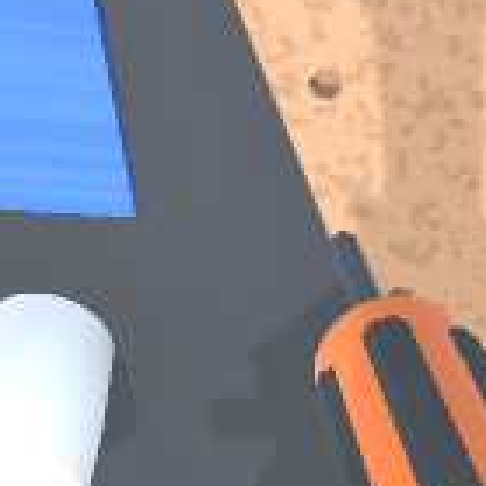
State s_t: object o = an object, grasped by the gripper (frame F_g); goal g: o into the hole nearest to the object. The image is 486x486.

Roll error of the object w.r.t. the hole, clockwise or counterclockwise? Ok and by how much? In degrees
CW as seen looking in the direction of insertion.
Unclear from this view: probably between 19° clockwise and 16° counterclockwise. A closer look or another angle would help.
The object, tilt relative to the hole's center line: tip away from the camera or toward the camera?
away
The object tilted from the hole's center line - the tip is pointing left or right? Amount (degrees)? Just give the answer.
left, 11°
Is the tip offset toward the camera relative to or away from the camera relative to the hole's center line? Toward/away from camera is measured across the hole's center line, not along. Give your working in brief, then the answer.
Tip at [343, 242], hole at [325, 87]
Gap along the axis ≈ 21.8 mm
Pushed straight in, it lands at [353, 160]
Its miss has a component of 66.2 px away from the camera
Scale that way ≈ 5.61 px/mm
Offset = 66.2 / 5.61 = 11.8 mm
Answer: away
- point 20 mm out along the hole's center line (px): [313, 160]
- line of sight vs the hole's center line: 30°
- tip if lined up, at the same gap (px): [312, 167]
